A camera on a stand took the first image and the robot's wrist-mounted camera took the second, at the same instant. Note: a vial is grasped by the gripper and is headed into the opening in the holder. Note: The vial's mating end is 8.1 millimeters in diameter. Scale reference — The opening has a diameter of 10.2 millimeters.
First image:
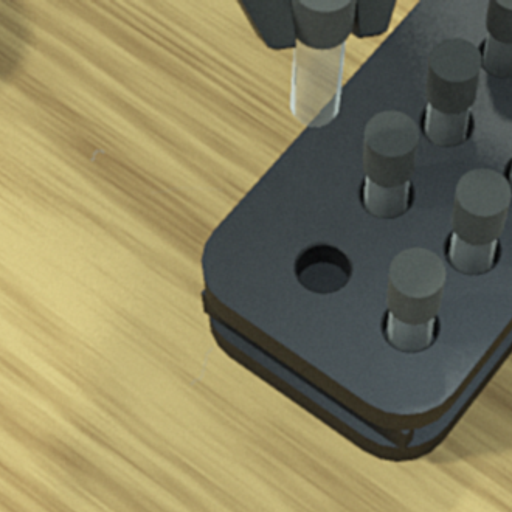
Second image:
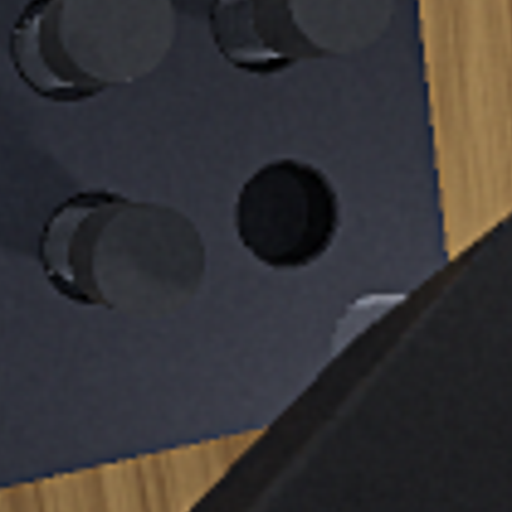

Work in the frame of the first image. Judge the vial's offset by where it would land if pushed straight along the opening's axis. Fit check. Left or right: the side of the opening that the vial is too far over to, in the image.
Left

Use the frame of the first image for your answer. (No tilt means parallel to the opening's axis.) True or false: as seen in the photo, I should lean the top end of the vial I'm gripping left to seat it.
True

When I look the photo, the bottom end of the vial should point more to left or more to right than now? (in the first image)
right

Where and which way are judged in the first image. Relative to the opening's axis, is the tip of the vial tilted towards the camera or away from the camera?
away

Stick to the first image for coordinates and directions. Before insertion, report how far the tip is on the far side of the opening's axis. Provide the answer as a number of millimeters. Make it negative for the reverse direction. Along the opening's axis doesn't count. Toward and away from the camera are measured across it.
10.6

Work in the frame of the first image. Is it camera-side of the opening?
No.
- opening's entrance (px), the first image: [323, 267]
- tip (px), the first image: [314, 107]
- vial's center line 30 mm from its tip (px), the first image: [322, 9]
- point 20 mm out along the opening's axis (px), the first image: [324, 213]
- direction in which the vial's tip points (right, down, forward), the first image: [-0.05, 0.33, 0.94]
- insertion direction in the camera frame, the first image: [-0.01, 0.41, 0.91]
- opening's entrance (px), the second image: [288, 214]
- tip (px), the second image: [376, 346]
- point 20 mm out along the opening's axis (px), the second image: [364, 222]
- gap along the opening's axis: 37.2 mm
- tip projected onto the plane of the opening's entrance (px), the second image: [230, 302]
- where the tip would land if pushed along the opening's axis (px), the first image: [313, 217]

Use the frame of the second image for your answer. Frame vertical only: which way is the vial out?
Toward the bottom

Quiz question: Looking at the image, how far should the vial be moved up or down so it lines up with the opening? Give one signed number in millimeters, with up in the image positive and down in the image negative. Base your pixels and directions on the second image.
+9.9 mm
